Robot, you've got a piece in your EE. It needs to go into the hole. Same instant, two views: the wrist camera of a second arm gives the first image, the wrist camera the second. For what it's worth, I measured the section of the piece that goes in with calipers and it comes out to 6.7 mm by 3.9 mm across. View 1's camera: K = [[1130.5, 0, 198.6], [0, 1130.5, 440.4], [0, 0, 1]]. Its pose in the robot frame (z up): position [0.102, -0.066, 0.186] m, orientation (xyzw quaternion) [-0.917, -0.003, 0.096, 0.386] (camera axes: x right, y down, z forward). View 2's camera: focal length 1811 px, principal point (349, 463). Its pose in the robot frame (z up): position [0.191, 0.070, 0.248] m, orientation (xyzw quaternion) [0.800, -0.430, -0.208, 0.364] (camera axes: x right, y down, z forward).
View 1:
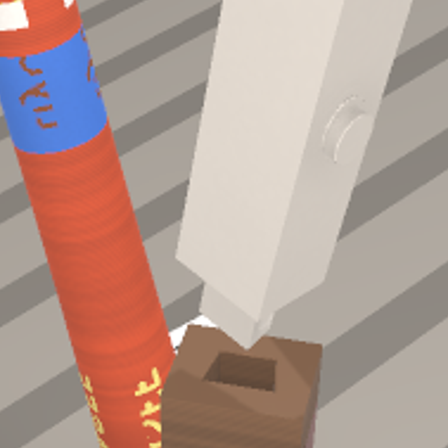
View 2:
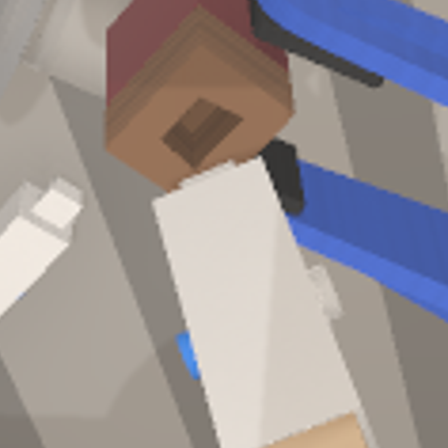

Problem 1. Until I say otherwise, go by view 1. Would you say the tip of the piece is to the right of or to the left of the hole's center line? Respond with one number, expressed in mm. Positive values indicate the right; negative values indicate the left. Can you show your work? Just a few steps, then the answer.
Tip at (236, 323), hole at (243, 369)
Gap along the axis ≈ 7.6 mm
Pushed straight in, it lands at (235, 380)
Its miss has a component of 7.6 px to the left
Scale that way ≈ 9.65 px/mm
Offset = 7.6 / 9.65 = 0.8 mm
So: -0.8

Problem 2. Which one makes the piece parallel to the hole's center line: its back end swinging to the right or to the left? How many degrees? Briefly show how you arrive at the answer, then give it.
Tip at (236, 323)
30 mm back along its center line: (305, 46)
If it were straight, that would be at (242, 32)
The difference has a component of 63.1 px to the right
At about 12.68 px/mm, that's 63.1 / 12.68 = 5.0 mm
Its back end leans asin(5.0 / 30) = 10° that way, so its tip points to the left
So: Left, 10°

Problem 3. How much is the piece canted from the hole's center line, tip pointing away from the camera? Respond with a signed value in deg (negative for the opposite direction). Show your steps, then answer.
If it were straight, the piece would be seen about 50° from end-on
It's seen about 48° from end-on
Its back end leans 50 - 48 = 2° nearer to the camera, so its tip points further from the camera
So: 2

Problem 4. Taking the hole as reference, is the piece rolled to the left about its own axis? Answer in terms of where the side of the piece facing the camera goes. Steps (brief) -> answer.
Across its tip, its midline runs from (212, 305) to (260, 342)
Matched to the hole, that would run from (204, 314) to (268, 333)
So it's rolled about 30° to the left
So: Yes

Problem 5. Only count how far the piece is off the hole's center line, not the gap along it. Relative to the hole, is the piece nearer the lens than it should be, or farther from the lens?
Nearer

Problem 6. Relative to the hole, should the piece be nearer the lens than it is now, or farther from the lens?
Farther
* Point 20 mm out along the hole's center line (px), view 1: (247, 207)
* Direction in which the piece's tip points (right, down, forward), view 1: [-0.16, 0.65, 0.74]
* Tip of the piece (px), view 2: (213, 187)
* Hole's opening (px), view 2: (199, 132)
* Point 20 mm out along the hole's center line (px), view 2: (206, 251)
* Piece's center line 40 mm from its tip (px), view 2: (291, 414)
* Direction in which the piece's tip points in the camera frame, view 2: [-0.21, -0.56, 0.80]
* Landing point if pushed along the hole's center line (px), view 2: (210, 144)
